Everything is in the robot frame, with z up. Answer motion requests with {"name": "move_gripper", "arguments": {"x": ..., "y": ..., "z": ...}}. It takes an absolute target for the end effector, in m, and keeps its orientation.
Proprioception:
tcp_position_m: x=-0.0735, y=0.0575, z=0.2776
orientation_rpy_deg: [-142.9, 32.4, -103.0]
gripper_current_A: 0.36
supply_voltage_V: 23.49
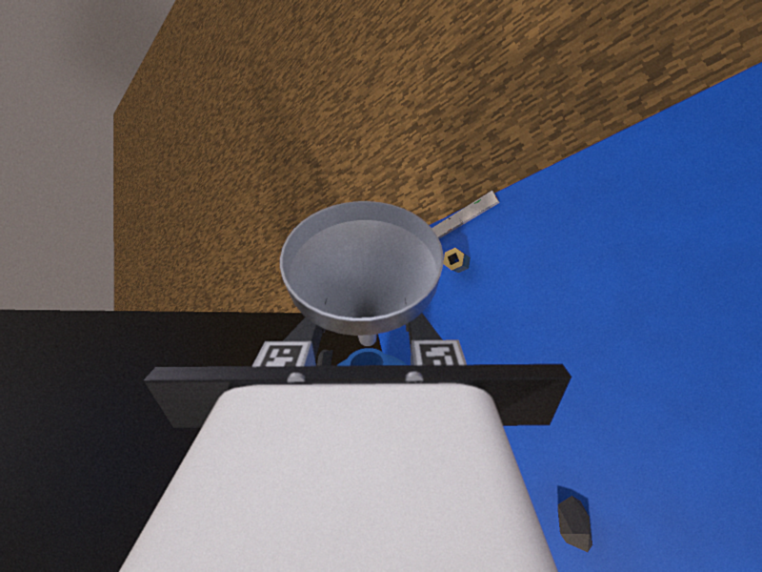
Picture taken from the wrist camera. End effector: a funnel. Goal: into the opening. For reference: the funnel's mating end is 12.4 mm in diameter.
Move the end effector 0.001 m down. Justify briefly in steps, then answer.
Now at x=-0.0735, y=0.0575, z=0.2776
Move by x=0.0000, y=0.0000, z=-0.0010
x: -0.0735 + 0.0000 = -0.0735
y: 0.0575 + 0.0000 = 0.0575
z: 0.2776 - 0.0010 = 0.2766
Answer: {"name": "move_gripper", "arguments": {"x": -0.0735, "y": 0.0575, "z": 0.2766}}
